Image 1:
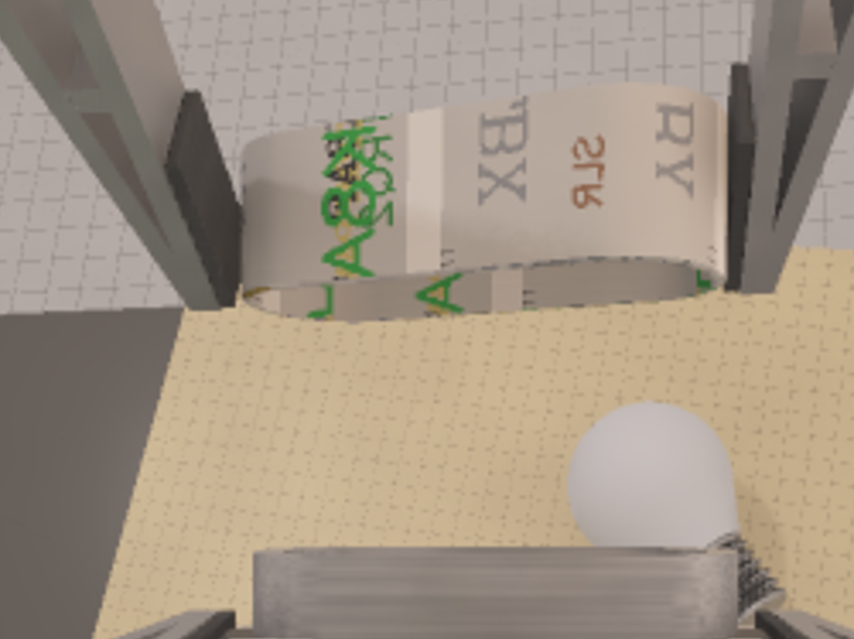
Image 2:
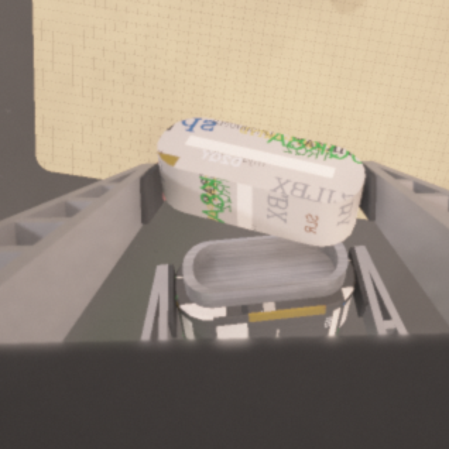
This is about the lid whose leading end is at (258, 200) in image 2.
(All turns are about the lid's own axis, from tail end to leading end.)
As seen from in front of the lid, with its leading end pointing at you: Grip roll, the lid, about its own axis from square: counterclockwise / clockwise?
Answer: counterclockwise
